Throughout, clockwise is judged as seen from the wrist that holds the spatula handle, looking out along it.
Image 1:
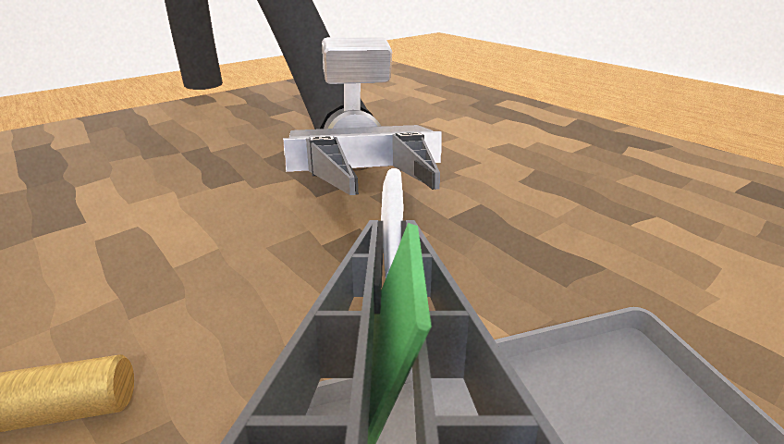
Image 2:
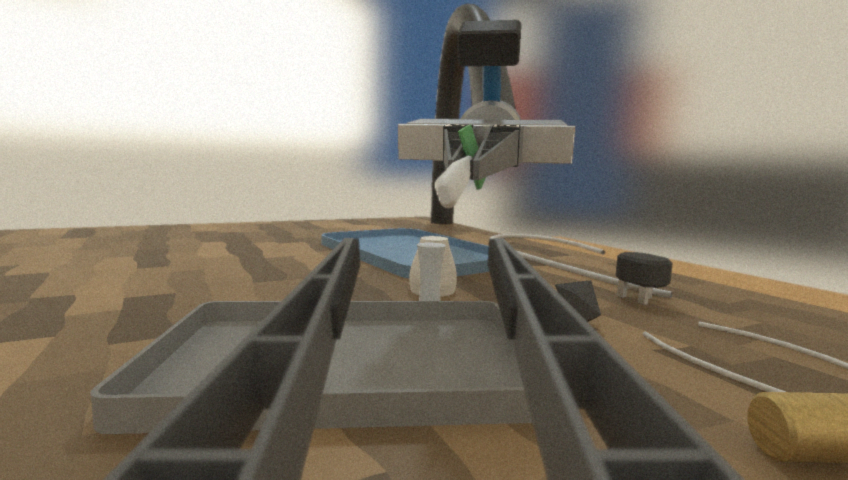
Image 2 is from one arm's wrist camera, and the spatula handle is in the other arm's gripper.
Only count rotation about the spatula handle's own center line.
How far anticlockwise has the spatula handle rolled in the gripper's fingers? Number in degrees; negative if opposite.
-19
